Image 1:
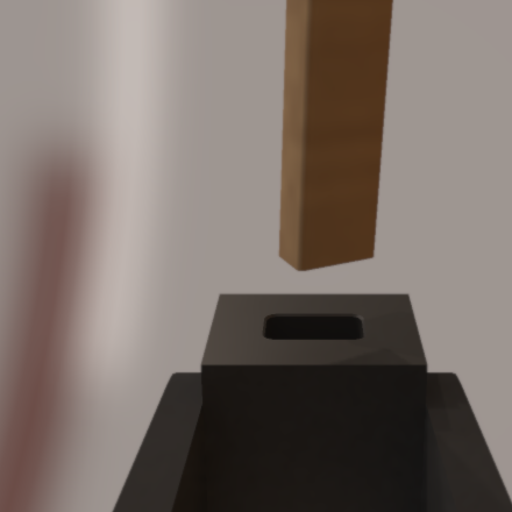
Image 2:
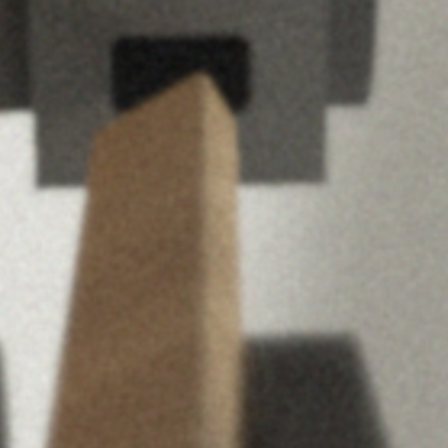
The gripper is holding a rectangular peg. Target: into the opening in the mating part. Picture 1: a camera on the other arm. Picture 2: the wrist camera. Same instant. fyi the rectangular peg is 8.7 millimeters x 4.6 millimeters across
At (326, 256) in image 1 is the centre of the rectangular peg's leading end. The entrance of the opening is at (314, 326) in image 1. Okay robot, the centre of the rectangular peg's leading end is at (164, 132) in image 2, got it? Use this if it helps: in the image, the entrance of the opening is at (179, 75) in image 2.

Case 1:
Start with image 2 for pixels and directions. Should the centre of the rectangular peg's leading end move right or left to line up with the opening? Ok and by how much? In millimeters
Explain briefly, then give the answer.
Leading end at (164, 132), opening at (179, 75)
Gap along the axis ≈ 6.8 mm
Pushed straight in, it lands at (161, 100)
Its miss has a component of 19.5 px left
Scale that way ≈ 14.46 px/mm
Offset = 19.5 / 14.46 = 1.3 mm
Answer: 1.3 mm right
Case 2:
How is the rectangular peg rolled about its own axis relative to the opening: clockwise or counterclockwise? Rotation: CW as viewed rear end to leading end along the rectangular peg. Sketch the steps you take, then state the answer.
Across its leading end, its midline runs from (108, 163) to (221, 100)
Matched to the opening, that would run from (99, 132) to (229, 132)
So it's rolled about 30° counterclockwise
Answer: counterclockwise
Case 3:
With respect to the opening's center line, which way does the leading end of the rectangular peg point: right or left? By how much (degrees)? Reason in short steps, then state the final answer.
Leading end at (164, 132)
30 mm back along its center line: (154, 290)
If it were straight, that would be at (178, 314)
The difference has a component of 21.5 px left
At about 18.46 px/mm, that's 21.5 / 18.46 = 1.2 mm
Its rear end leans asin(1.2 / 30) = 2° that way, so its leading end points right
Answer: 2 deg right
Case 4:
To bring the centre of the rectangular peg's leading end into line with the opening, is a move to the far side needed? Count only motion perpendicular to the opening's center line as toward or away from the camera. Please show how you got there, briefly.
Image 2: leading end at (164, 132), opening at (179, 75)
Image 1: leading end at (326, 256), opening at (314, 326)
Let g be the gap along the axis, d the offset away from image 2's camera, and s the offset to the right in image 2
s ≈ -1.3 mm
In image 2 it looks 3.7 mm out along the axis: 0.31 g + 0.95 d + 0.01 s = 3.7
In image 1 it looks 6.9 mm out along the axis: 0.91 g + 0.42 d - 0.03 s = 6.9
Solving: g = 6.8 mm, d = 1.7 mm
Answer: no
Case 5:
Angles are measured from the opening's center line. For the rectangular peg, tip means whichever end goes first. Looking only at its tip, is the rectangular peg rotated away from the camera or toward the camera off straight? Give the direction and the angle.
Away from the camera, 3°
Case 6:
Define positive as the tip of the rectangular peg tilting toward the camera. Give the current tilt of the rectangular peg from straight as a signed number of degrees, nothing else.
-3
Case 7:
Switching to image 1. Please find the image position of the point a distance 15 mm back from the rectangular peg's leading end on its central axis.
(334, 105)
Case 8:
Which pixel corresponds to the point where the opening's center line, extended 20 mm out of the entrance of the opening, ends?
(314, 127)
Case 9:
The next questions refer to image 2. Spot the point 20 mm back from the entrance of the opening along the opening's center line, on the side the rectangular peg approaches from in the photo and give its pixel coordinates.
(189, 176)
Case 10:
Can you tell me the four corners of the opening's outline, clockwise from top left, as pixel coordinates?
(108, 37), (248, 34), (249, 112), (110, 115)
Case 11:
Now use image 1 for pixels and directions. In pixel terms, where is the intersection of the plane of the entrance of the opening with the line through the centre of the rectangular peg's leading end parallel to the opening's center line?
(326, 318)
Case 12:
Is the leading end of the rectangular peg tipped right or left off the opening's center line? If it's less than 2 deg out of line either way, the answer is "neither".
left
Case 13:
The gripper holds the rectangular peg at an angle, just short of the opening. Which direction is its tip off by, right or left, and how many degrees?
Left, 2 degrees
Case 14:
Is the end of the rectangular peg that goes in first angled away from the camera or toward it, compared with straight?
away
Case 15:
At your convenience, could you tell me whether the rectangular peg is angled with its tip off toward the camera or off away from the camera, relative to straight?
Away
